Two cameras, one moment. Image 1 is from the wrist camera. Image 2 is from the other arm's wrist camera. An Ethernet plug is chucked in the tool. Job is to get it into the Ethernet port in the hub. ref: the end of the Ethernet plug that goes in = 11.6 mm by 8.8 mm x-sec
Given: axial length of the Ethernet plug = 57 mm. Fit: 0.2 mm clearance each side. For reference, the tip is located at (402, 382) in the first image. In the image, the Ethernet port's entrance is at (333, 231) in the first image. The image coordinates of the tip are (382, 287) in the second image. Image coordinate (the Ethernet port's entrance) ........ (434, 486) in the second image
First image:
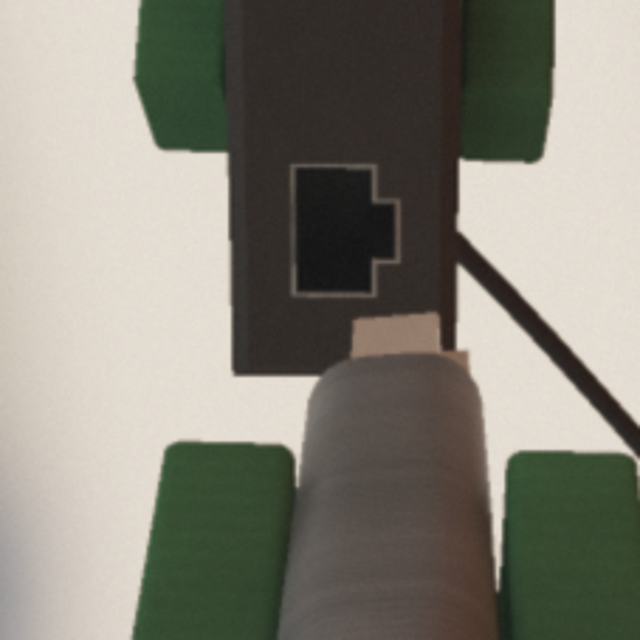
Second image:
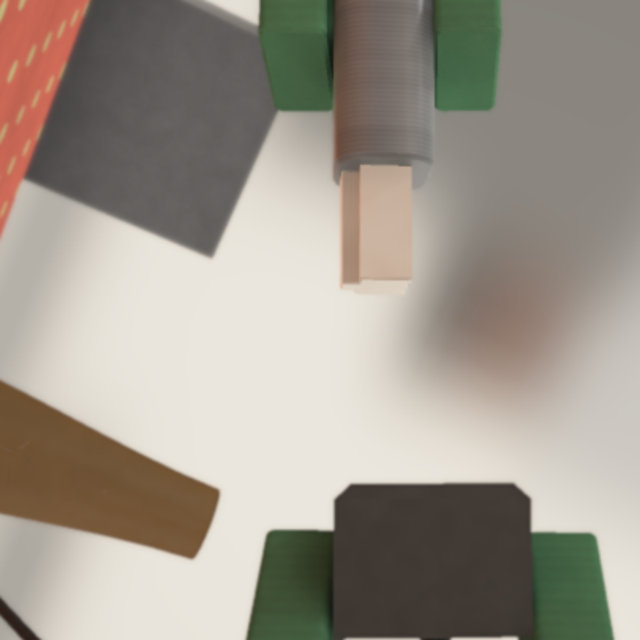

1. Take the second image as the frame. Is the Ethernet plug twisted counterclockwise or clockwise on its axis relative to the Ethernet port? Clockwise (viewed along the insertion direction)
Counterclockwise
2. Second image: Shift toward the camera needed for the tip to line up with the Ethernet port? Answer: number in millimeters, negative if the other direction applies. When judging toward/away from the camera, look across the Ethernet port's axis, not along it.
3.7
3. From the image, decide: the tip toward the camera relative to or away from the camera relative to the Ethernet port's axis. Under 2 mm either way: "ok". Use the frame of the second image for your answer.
Away
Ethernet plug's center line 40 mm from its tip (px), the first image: (396, 634)
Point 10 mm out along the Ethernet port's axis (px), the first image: (329, 269)
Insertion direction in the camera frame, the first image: [0.01, -0.31, 0.95]
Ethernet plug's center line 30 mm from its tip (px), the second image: (382, 65)
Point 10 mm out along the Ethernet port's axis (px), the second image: (434, 407)
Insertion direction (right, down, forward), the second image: [0.01, 1.00, -0.09]
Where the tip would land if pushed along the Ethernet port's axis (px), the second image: (383, 487)
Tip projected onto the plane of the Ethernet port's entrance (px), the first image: (405, 270)
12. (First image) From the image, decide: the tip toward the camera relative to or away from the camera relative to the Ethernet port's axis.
Away
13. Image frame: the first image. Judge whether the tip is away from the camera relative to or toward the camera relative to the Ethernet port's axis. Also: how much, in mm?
Away, 3.3 mm
